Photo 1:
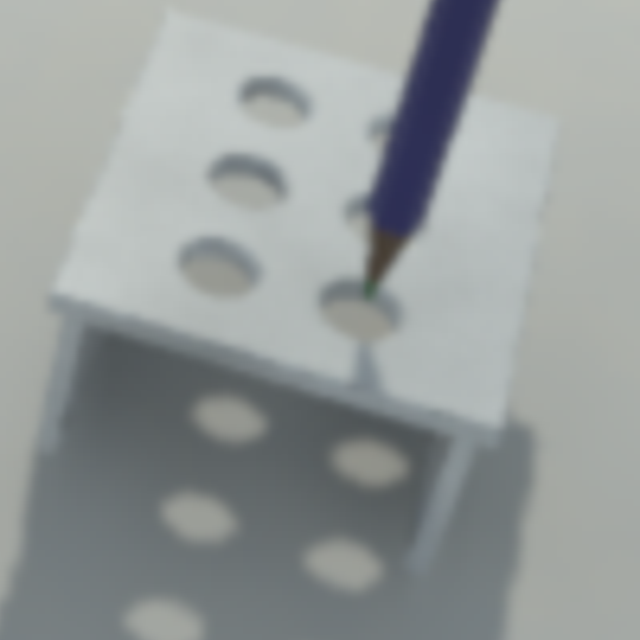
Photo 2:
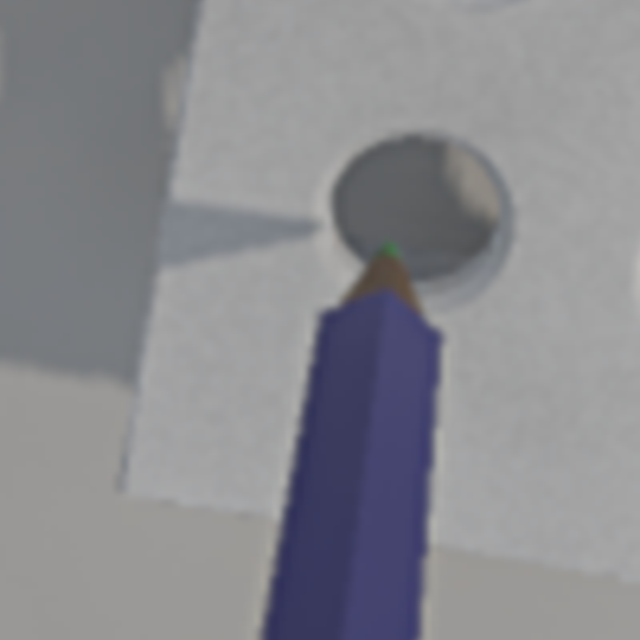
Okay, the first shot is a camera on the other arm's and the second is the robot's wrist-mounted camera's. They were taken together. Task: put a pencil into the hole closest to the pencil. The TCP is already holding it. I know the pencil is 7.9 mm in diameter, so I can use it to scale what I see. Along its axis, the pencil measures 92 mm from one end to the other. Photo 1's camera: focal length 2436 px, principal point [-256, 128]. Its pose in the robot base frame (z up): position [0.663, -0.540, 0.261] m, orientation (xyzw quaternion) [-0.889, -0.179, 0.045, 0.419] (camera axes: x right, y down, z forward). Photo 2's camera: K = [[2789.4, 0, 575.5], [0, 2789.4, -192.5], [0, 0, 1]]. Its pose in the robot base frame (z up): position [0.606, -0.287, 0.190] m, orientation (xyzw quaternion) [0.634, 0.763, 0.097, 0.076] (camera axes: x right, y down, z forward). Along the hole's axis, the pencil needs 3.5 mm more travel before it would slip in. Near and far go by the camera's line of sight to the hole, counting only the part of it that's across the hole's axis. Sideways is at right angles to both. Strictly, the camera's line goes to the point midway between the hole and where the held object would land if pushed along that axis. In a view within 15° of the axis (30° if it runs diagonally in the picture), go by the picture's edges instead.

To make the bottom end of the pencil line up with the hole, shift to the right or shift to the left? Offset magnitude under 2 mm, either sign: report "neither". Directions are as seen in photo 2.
neither
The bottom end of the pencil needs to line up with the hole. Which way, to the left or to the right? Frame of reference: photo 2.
right
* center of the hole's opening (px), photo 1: [361, 309]
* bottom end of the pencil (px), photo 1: [367, 297]
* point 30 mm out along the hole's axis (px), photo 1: [415, 142]
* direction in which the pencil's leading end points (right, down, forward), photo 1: [-0.07, 0.76, 0.64]
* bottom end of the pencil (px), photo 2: [389, 247]
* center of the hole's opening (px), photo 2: [413, 222]
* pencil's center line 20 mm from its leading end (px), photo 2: [369, 400]
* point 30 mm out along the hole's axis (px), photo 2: [382, 458]
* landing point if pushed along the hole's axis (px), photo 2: [392, 224]
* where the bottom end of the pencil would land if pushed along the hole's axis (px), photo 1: [361, 316]
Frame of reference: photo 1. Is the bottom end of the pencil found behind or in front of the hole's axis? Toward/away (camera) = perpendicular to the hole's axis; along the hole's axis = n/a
in front
